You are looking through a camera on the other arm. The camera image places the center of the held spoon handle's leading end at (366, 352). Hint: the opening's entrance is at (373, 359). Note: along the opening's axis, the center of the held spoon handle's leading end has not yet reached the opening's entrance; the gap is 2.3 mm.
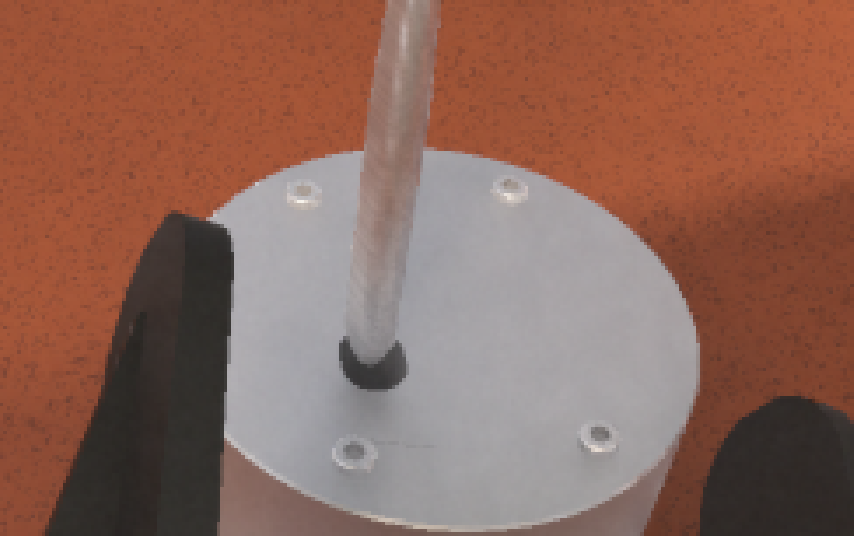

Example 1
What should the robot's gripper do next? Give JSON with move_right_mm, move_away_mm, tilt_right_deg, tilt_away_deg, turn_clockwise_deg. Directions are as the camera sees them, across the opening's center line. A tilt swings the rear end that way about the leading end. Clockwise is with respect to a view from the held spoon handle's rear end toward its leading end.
{"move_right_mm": 1.0, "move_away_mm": 1.1, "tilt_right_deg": 0, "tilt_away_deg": 0, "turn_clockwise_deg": 19}

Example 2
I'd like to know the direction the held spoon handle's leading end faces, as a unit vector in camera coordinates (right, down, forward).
[-0.13, 0.71, 0.69]

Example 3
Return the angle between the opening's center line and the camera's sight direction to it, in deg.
44 degrees

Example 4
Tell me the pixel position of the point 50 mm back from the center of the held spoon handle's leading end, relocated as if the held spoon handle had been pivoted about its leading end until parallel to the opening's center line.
(410, 31)

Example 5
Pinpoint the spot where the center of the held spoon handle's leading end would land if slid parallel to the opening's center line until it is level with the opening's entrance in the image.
(365, 364)
